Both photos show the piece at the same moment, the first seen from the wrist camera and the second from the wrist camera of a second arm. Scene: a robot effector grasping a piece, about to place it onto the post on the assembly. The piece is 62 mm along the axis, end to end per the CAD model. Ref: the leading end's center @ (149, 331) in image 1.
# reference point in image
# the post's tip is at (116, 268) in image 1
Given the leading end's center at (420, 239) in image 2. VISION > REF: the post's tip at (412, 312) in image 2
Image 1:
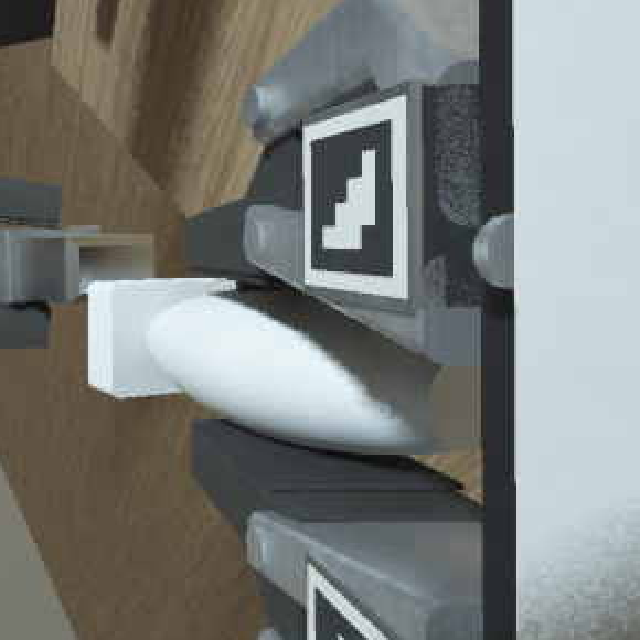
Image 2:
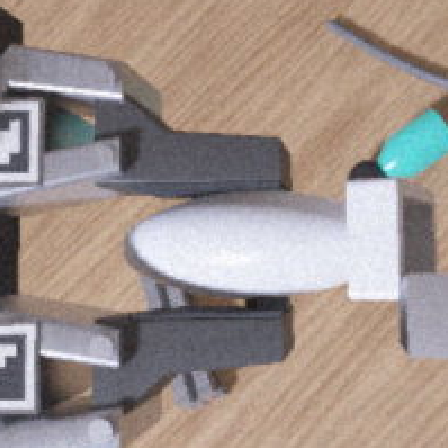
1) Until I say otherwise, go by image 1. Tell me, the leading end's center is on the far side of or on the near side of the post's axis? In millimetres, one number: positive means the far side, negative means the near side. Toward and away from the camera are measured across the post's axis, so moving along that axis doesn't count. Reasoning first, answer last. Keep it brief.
Image 1: leading end at (149, 331), post at (116, 268)
Image 2: leading end at (420, 239), post at (412, 312)
Let g be the gap along the axis, d the offset away from image 1's camera, and s the offset downward in image 1
s ≈ 11.4 mm
In image 1 it looks 7.2 mm out along the axis: 0.53 g + 0.85 d - 0.07 s = 7.2
In image 2 it looks -1.5 mm out along the axis: 0.96 g - 0.26 d + 0.06 s = -1.5
Solving: g = 0.2 mm, d = 9.3 mm
Final answer: 9.3
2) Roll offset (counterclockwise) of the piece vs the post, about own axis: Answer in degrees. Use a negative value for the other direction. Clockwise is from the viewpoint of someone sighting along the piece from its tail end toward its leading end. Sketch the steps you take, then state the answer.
Across its leading end, its midline runs from (149, 279) to (150, 382)
Matched to the post, that would run from (148, 279) to (151, 382)
So it's rolled about 1° clockwise
Final answer: -1
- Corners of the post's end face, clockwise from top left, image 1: (79, 247), (152, 243), (153, 288), (80, 294)
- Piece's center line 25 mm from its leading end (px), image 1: (237, 350)
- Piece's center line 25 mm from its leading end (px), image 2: (297, 243)
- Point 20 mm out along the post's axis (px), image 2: (307, 310)
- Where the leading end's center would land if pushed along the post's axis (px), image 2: (420, 239)
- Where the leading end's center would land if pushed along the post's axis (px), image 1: (149, 331)
